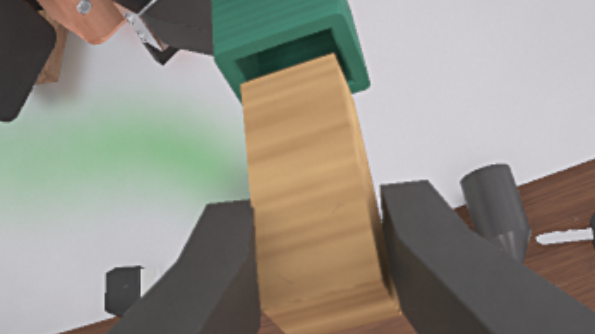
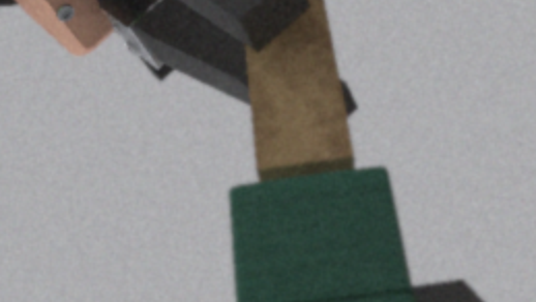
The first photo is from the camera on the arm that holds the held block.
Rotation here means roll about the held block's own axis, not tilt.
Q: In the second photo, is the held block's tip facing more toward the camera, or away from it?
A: toward

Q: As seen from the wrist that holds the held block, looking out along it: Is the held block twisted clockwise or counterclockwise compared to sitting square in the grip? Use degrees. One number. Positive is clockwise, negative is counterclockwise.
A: -14

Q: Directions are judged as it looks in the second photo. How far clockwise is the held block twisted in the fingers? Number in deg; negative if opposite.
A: 14

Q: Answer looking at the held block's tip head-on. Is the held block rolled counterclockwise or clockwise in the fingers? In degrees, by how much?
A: clockwise, 14 degrees

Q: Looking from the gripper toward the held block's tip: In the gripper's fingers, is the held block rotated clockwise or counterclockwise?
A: counterclockwise
